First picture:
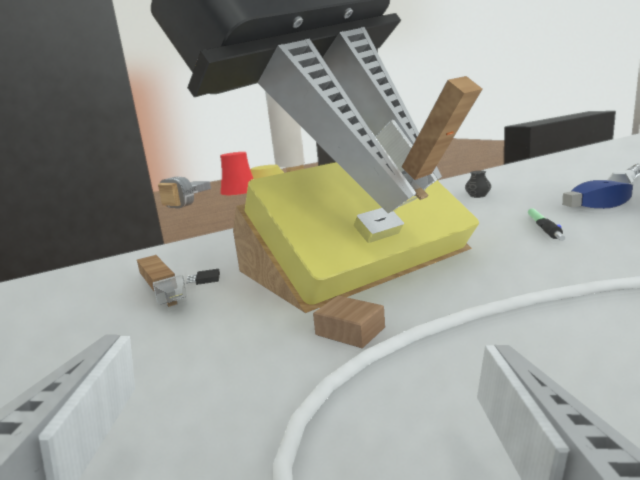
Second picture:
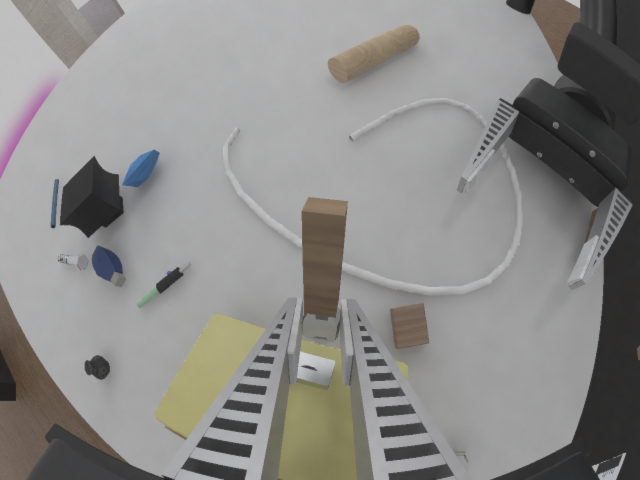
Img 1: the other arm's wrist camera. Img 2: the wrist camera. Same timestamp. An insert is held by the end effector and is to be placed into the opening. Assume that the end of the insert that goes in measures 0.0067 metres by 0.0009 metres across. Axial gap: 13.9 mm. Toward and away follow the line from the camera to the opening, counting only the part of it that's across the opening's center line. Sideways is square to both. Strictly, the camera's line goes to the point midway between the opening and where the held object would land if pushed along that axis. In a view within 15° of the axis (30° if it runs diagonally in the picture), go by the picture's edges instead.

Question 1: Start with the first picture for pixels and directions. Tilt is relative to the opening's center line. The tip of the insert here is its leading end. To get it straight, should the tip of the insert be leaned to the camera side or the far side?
Lean it 2° to the camera side.

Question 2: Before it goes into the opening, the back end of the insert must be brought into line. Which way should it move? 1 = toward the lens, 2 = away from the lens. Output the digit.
2

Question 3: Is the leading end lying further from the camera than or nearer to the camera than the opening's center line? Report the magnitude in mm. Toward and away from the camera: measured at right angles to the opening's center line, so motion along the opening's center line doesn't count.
Nearer, 7.0 mm

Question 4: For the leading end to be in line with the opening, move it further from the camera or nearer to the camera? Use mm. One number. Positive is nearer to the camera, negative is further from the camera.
-7.0

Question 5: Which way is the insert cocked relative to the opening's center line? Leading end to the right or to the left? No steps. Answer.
Left

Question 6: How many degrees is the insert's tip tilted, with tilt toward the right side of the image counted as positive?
-4°
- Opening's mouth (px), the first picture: (380, 219)
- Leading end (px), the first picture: (393, 210)
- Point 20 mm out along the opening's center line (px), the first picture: (393, 190)
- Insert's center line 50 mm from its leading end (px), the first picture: (440, 128)
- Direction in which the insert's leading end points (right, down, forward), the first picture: [-0.26, 0.64, 0.73]
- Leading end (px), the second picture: (320, 343)
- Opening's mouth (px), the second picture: (309, 367)
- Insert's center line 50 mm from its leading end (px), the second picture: (323, 261)
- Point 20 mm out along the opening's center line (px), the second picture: (308, 349)
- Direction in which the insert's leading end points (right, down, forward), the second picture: [-0.03, 0.81, 0.58]
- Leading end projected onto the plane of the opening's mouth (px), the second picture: (320, 356)
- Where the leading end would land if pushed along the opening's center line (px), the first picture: (384, 230)

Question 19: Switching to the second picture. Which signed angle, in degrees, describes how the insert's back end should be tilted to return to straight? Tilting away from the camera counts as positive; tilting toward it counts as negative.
-4°

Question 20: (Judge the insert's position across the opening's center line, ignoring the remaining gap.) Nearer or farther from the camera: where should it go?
nearer

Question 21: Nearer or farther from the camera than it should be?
farther
